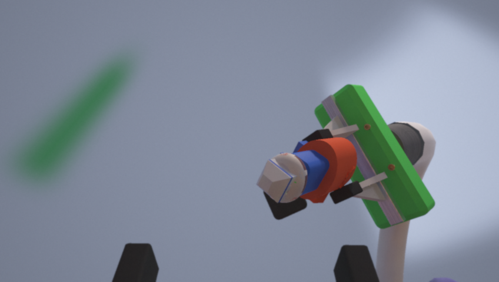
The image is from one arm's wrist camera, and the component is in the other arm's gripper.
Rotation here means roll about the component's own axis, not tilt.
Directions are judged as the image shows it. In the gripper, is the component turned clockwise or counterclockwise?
Counterclockwise
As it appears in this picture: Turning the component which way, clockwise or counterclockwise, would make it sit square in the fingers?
Clockwise
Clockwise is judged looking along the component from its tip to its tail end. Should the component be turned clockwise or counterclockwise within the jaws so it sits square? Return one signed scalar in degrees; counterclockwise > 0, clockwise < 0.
-29
